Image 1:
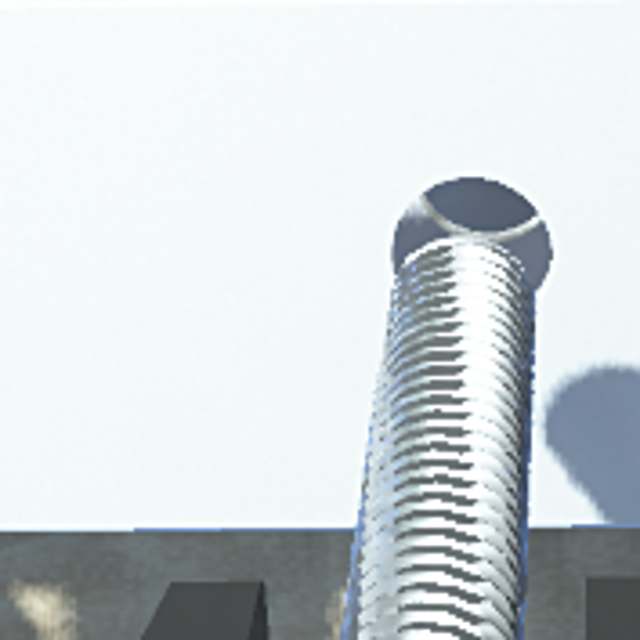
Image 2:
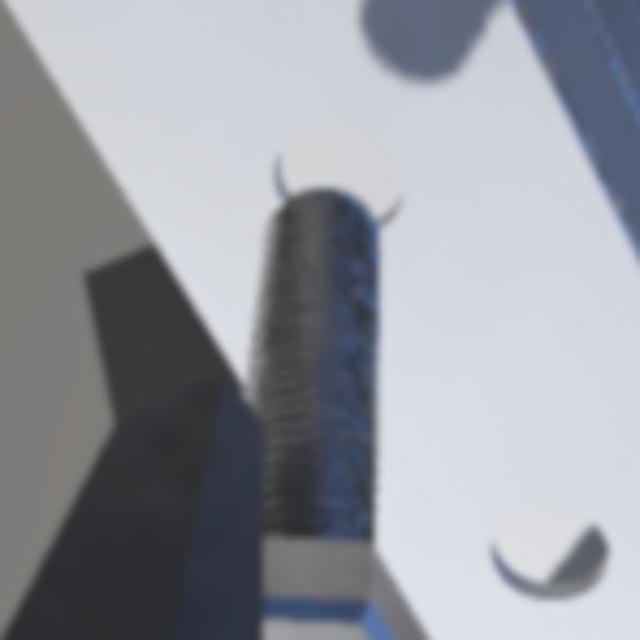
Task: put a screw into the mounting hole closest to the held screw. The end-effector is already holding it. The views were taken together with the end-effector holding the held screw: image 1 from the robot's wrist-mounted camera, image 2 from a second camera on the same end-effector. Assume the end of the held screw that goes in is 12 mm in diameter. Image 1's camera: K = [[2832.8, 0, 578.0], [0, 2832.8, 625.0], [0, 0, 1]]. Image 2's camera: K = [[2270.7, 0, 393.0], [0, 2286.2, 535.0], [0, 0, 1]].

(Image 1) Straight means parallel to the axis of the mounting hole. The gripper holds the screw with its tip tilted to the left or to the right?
The tip is tilted to the left.

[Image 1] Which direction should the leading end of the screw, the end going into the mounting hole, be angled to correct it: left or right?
right

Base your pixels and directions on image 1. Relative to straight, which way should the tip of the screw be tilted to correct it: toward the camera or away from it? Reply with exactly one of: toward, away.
away

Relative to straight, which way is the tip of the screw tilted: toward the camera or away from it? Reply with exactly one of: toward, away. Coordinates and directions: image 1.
toward

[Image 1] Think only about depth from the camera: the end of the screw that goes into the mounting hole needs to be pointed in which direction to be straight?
Away from the camera
